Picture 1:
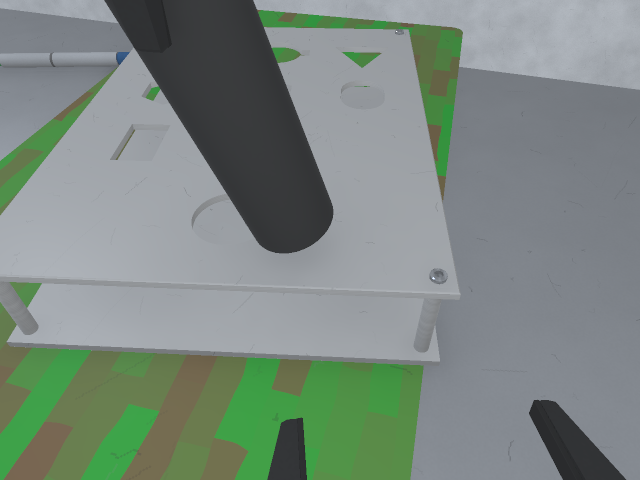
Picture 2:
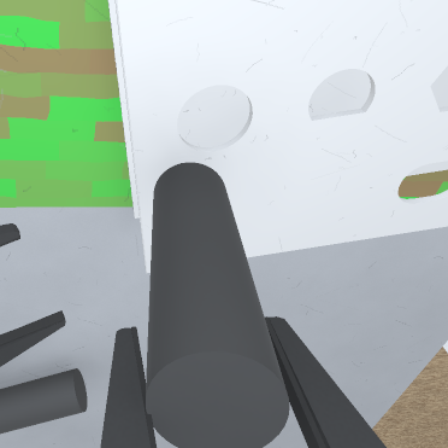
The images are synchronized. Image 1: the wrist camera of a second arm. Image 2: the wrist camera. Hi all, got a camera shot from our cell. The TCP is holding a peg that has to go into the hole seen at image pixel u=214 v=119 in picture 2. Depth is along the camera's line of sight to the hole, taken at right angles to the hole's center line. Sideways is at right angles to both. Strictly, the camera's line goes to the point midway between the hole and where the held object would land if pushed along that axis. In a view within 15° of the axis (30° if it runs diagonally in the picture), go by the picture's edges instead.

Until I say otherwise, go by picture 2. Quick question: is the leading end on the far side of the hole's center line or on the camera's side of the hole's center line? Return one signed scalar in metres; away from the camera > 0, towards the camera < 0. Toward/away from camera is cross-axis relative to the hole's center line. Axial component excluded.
0.0162

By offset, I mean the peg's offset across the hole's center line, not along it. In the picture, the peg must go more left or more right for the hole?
More right

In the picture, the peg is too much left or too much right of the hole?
Too much left

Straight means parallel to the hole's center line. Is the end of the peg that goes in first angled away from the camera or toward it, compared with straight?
away

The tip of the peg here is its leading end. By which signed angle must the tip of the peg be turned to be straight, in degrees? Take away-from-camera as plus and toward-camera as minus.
-17°

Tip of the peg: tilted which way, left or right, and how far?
4° to the right

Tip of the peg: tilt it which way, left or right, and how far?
4° to the left
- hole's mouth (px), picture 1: [231, 217]
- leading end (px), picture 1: [292, 218]
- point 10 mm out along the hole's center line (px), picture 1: [226, 192]
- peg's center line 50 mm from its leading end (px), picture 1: [216, 68]
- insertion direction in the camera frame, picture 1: [0.00, 0.72, 0.70]
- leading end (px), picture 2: [189, 195]
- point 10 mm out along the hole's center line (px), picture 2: [224, 136]
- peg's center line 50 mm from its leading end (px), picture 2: [201, 288]
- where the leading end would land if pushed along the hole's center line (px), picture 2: [182, 176]
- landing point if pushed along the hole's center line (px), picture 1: [294, 245]
